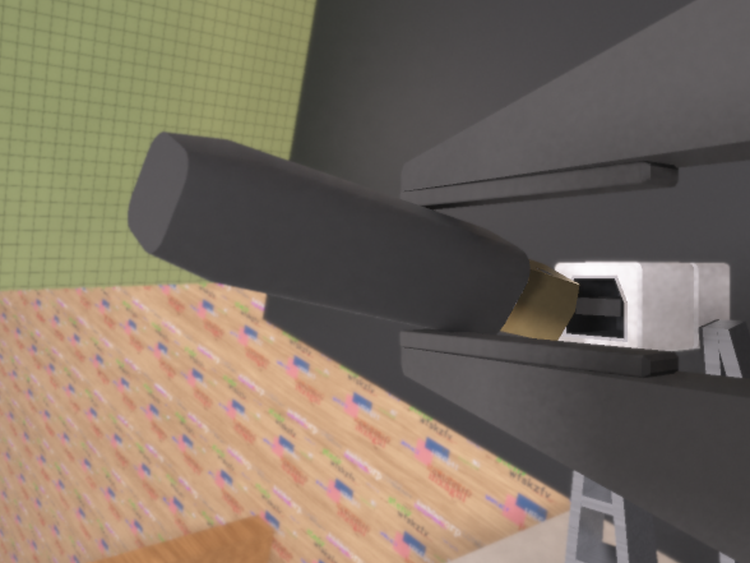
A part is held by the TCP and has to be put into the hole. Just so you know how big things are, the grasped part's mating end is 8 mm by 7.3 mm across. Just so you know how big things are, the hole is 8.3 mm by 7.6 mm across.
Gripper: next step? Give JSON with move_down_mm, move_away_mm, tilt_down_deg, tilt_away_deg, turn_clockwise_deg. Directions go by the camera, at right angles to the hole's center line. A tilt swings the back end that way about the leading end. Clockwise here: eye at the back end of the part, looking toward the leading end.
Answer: {"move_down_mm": 1.0, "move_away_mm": 1.8, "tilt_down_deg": 11, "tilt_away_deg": 2, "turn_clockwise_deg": -26}
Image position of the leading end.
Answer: [547, 301]
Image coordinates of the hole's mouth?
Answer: [594, 307]
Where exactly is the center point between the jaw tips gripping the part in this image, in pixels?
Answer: [414, 269]
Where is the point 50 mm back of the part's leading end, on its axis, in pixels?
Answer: [181, 198]
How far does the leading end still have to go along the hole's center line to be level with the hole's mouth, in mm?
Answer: 12.0 mm
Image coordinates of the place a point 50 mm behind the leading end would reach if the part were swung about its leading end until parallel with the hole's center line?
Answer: [166, 315]
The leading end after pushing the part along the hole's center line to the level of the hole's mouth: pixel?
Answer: [606, 298]
